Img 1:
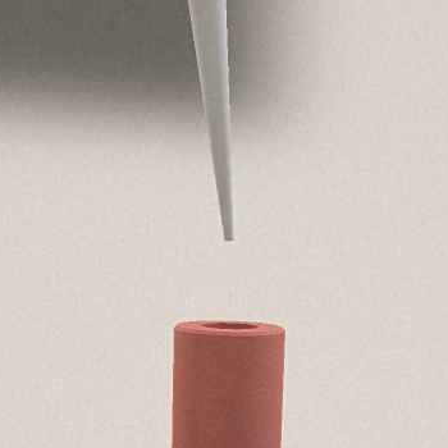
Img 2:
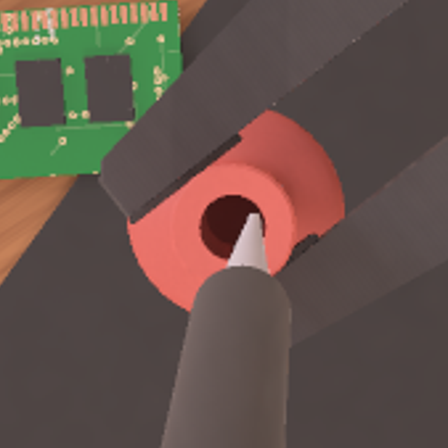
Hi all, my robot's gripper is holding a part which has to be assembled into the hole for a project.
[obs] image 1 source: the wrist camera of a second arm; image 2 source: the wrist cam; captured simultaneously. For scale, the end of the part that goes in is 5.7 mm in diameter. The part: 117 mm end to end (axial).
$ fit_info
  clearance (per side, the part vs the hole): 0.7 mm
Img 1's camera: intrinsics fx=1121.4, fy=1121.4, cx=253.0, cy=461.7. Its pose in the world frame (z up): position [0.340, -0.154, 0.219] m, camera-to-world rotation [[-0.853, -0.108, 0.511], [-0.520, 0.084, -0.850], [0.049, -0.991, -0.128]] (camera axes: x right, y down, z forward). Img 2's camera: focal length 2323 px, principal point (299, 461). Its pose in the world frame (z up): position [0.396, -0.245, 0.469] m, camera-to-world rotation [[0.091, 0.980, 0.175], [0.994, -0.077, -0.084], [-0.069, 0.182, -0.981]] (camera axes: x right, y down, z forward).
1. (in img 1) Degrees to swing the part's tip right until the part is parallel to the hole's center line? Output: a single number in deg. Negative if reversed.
-7
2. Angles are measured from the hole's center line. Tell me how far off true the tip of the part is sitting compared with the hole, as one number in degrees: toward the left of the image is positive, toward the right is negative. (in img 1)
-7°
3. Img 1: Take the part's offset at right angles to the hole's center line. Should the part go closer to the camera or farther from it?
Farther
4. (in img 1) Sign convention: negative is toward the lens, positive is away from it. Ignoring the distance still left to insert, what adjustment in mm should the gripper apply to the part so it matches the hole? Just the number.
3
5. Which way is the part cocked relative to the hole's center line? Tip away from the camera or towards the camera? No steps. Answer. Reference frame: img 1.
towards
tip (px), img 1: (229, 240)
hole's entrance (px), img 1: (229, 326)
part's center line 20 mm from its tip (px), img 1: (213, 67)
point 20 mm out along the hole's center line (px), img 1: (234, 157)
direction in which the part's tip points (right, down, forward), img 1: [0.09, 0.99, 0.10]
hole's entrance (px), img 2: (232, 227)
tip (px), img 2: (254, 218)
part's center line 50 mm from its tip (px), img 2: (237, 342)
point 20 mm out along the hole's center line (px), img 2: (230, 235)
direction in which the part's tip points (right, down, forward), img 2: [0.01, -0.31, 0.95]
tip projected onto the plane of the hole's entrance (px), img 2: (254, 214)
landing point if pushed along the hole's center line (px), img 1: (226, 328)
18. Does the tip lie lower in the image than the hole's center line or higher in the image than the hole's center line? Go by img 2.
higher
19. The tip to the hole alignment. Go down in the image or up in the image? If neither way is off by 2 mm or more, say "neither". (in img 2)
neither
